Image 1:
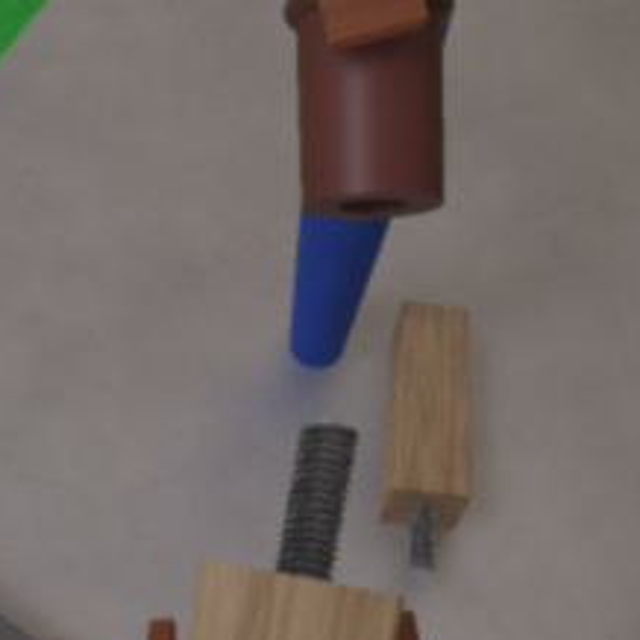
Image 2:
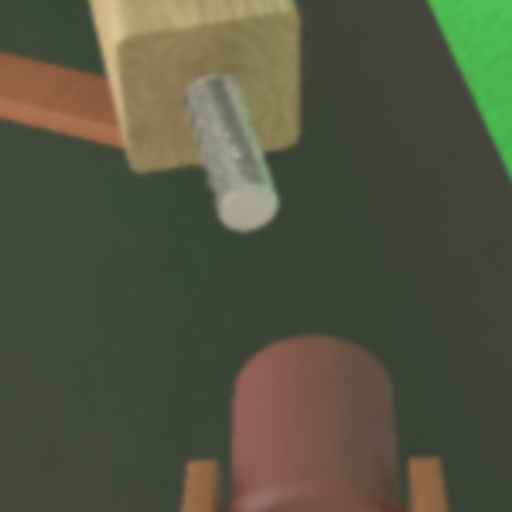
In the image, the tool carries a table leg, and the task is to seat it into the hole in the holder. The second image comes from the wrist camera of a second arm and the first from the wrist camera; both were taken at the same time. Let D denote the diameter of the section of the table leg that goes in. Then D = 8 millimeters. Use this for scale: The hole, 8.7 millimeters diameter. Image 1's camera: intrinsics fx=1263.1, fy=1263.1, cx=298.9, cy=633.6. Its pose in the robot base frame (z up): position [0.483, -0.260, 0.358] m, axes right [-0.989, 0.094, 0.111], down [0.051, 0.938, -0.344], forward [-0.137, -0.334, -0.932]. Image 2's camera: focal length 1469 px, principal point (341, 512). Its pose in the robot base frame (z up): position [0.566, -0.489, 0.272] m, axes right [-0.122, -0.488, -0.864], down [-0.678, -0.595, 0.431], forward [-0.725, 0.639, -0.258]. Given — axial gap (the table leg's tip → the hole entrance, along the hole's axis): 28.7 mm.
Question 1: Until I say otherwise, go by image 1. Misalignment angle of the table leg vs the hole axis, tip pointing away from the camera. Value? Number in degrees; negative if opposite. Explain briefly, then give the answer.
If it were straight, the table leg would be seen about 89° from end-on
It's seen about 74° from end-on
Its rear end leans 89 - 74 = 15° nearer to the camera, so its tip points further from the camera
Answer: +15

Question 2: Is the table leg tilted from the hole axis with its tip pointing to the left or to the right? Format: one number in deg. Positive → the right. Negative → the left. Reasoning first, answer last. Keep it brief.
Tip at (330, 428)
20 mm back along its center line: (302, 579)
If it were straight, that would be at (334, 583)
The difference has a component of 30.6 px to the left
At about 7.78 px/mm, that's 30.6 / 7.78 = 3.9 mm
Its rear end leans asin(3.9 / 20) = 11° that way, so its tip points to the right
Answer: +11

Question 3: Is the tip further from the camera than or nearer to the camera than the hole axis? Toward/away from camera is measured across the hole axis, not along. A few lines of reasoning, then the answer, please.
Image 1: tip at (330, 428), hole at (372, 206)
Image 2: tip at (249, 210), hole at (313, 397)
Let g be the gap along the axis, d the offset away from image 1's camera, and s the offset to the right in image 1
s ≈ -6.2 mm
In image 1 it looks 26.7 mm out along the axis: 0.98 g + 0.18 d = 26.7
In image 2 it looks -8.0 mm across the axis (right is positive): 1.0 d - 0.06 s = -8.0
Solving: g = 28.8 mm, d = -8.4 mm
Answer: nearer

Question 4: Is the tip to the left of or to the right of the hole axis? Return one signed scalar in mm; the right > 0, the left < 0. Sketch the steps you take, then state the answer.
Tip at (330, 428), hole at (372, 206)
Gap along the axis ≈ 28.7 mm
Pushed straight in, it lands at (324, 195)
Its miss has a component of 48.5 px to the left
Scale that way ≈ 7.81 px/mm
Offset = 48.5 / 7.81 = 6.2 mm
Answer: -6.2
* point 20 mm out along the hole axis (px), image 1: (376, 361)
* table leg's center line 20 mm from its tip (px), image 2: (214, 103)
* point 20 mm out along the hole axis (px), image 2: (312, 292)
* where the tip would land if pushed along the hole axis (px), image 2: (244, 355)

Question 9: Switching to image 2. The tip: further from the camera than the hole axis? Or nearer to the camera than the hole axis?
nearer

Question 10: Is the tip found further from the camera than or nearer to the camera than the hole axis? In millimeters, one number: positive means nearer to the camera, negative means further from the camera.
+6.4
